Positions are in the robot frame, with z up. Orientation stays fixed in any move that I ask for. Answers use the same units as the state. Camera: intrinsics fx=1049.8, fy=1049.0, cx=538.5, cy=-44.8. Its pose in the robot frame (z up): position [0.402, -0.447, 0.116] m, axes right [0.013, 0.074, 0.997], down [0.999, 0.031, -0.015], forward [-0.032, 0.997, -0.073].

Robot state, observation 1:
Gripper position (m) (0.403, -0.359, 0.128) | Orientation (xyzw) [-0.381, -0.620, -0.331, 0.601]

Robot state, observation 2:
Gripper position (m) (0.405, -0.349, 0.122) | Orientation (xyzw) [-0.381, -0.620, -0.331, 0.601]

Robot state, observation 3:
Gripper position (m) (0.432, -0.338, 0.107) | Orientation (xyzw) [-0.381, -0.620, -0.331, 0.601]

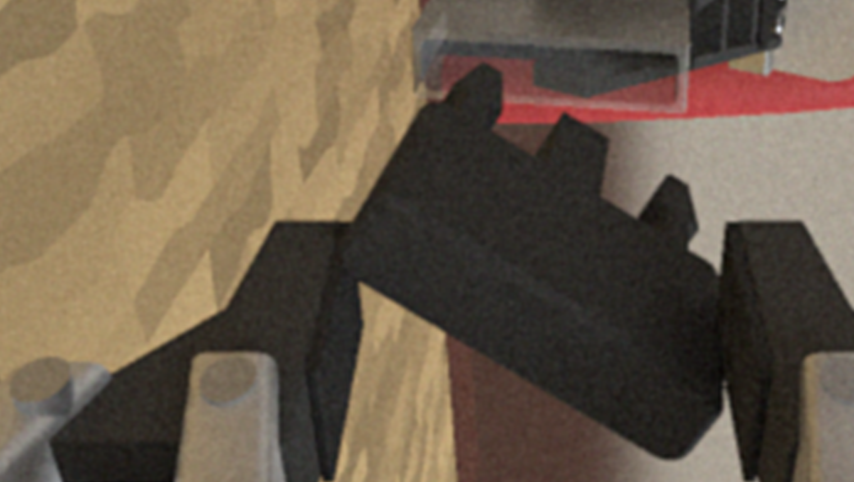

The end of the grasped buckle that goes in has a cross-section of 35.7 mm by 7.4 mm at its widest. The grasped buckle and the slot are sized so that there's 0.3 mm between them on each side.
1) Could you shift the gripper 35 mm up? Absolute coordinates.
(0.432, -0.338, 0.142)
